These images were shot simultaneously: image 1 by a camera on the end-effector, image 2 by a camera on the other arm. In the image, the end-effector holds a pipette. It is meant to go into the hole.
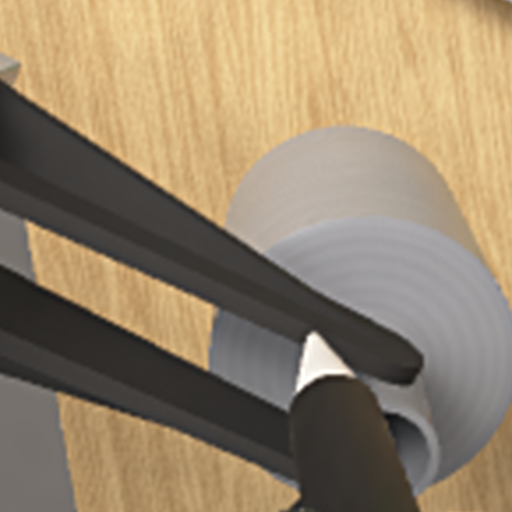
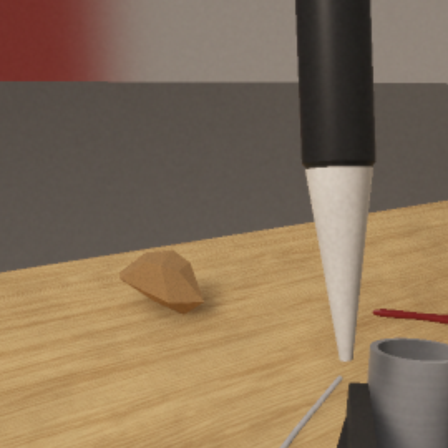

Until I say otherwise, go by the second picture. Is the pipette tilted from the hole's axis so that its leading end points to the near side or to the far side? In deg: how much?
0 degrees

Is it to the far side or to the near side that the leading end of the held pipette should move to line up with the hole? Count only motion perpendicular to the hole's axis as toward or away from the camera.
Far side
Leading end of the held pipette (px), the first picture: (313, 340)
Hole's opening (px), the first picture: (380, 456)
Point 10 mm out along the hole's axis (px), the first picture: (385, 486)
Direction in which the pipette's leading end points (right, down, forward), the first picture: [-0.06, -0.20, 0.98]
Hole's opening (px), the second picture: (417, 349)
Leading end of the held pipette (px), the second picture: (346, 359)
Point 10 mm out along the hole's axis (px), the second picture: (421, 303)
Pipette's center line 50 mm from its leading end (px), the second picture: (335, 72)
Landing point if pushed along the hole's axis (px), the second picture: (345, 373)
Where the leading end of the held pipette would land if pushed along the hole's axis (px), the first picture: (313, 334)
